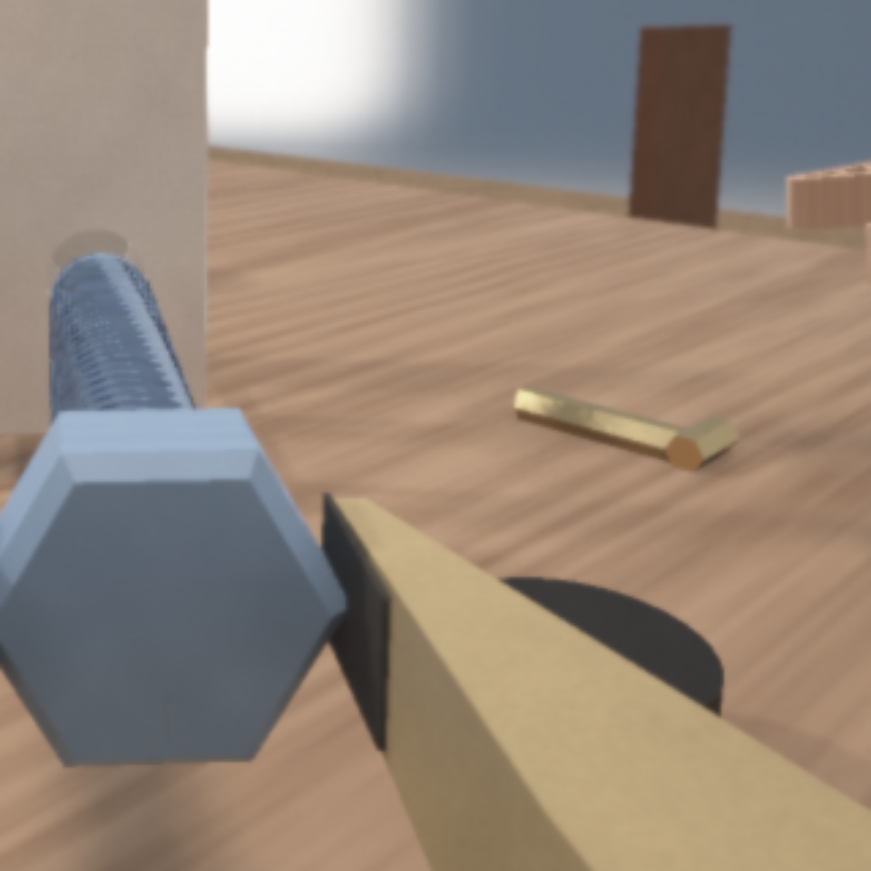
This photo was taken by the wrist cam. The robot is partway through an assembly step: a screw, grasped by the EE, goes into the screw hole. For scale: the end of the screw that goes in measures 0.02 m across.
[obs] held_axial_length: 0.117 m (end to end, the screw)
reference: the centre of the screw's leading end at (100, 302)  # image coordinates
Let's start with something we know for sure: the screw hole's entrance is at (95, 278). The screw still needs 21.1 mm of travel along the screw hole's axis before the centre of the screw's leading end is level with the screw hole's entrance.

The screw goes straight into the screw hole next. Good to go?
Yes. It's lined up and straight, so push it straight in.
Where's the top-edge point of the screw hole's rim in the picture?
(95, 229)
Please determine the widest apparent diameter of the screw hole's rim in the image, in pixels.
99
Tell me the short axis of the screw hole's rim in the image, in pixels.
96
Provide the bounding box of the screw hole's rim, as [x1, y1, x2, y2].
[46, 229, 144, 325]
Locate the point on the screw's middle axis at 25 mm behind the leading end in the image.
(107, 340)
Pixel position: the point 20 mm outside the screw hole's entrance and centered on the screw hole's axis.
(100, 302)
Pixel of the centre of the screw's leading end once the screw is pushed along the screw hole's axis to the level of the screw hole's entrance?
(95, 277)
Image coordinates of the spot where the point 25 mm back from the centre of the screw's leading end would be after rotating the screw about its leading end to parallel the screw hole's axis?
(108, 340)
